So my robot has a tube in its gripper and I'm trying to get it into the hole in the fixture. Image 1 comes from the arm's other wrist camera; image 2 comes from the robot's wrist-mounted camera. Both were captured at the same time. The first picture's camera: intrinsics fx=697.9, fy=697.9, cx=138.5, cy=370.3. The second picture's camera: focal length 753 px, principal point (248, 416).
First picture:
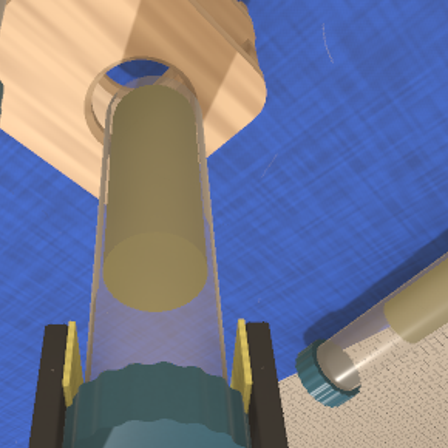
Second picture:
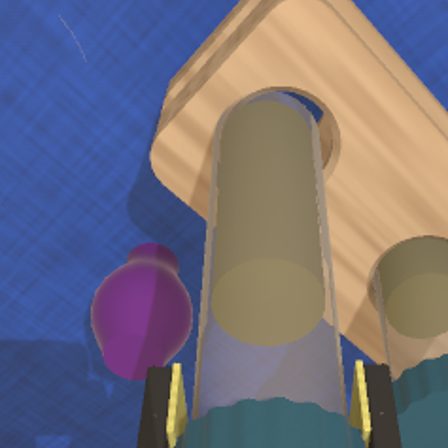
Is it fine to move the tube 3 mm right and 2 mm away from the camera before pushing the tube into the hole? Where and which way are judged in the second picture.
Not yet. Tilt the tube's tail end 4 degrees towards the camera, pivoting on its tip. Then make that move, and push it straight in.
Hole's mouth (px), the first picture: (141, 110)
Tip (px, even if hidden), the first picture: (153, 120)
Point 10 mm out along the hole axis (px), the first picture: (141, 133)
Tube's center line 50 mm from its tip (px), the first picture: (154, 238)
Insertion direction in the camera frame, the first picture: [-0.01, -0.80, 0.59]
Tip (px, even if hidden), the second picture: (266, 140)
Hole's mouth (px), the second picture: (280, 147)
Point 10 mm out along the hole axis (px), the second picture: (280, 166)
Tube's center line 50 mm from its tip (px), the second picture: (267, 266)
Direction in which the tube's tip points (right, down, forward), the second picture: [0.01, -0.76, 0.66]
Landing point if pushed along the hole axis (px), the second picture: (266, 138)
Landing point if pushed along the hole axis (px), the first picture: (153, 118)
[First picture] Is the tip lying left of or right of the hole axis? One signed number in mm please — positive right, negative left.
+3
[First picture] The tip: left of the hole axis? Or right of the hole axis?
Right
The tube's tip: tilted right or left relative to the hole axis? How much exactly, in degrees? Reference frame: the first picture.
Right, 1 degree
